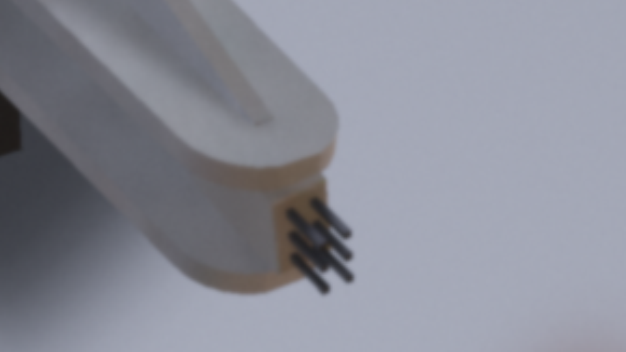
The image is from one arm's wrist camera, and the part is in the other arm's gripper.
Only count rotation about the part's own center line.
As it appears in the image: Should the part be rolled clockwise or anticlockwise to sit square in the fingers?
clockwise

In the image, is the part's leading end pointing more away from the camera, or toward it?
toward

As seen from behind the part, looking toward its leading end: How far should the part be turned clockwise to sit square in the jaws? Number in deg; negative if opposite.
-9

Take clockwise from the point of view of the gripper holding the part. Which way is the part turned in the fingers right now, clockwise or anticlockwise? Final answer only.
clockwise
